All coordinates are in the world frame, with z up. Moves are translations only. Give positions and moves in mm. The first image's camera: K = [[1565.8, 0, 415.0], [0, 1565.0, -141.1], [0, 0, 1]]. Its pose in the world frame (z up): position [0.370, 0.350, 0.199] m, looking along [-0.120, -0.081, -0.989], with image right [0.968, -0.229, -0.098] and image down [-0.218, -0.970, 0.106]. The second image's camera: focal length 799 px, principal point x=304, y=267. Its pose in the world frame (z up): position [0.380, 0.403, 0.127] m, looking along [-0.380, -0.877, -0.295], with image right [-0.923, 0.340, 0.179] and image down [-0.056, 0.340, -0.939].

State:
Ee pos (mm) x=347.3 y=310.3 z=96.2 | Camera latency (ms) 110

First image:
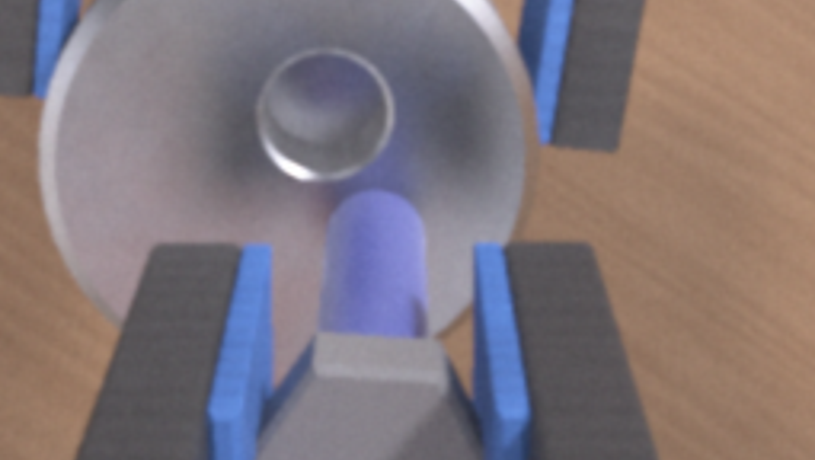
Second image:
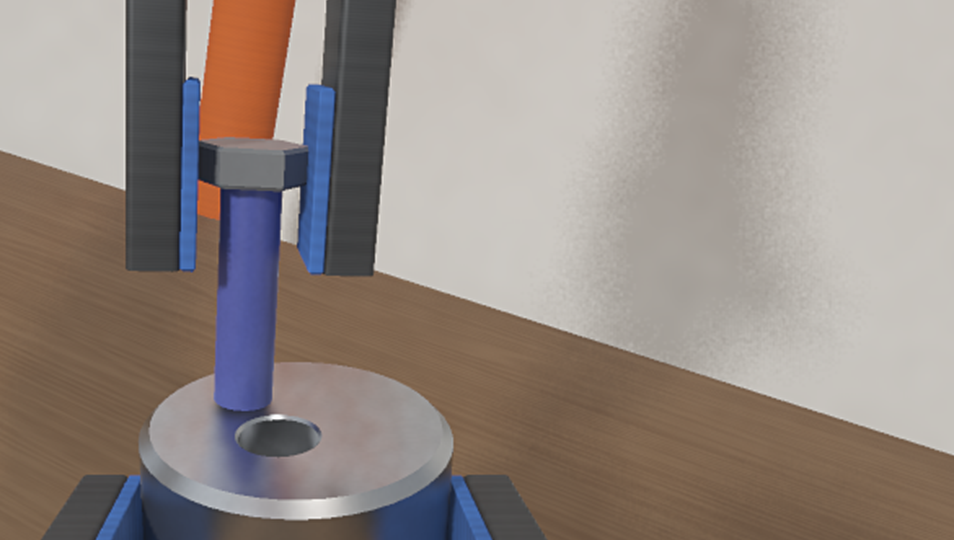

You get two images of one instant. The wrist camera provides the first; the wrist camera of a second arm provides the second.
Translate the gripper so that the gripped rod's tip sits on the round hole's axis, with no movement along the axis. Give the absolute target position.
x=345.9 y=321.2 z=97.3
